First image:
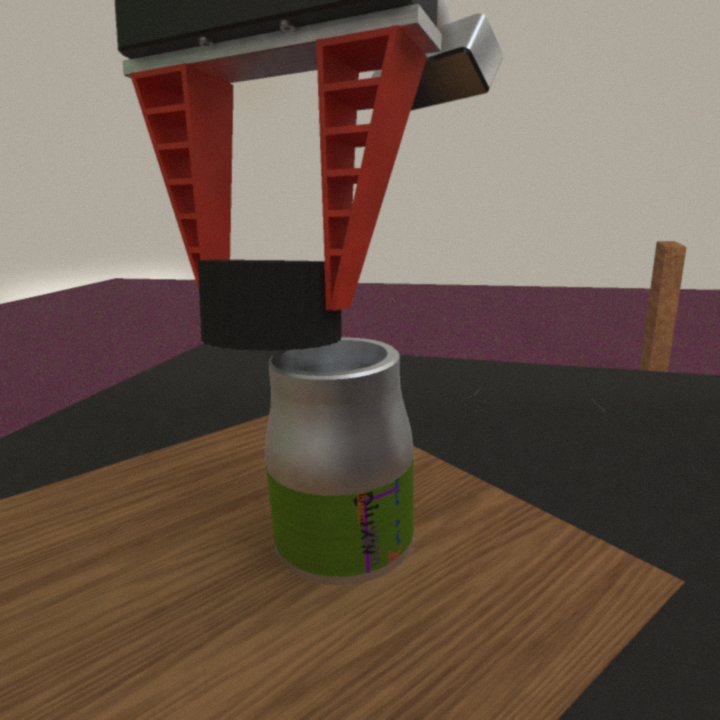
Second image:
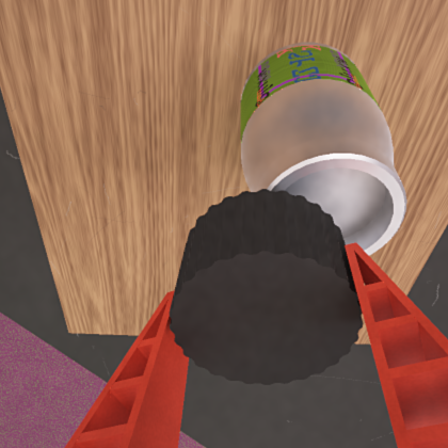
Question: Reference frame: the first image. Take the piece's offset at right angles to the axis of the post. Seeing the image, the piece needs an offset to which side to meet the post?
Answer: The right
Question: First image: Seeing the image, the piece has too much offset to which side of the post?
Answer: The left
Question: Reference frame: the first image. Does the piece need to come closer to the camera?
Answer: Yes.
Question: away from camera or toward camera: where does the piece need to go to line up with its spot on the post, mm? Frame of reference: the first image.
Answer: toward camera, 10.2 mm
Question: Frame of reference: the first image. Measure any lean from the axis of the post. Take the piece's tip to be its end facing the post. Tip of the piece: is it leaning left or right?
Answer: Left.
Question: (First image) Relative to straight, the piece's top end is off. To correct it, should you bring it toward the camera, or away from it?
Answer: toward
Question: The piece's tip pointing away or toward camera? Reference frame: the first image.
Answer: toward
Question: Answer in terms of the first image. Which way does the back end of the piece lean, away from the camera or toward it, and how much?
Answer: Away from the camera, 6.2 degrees.
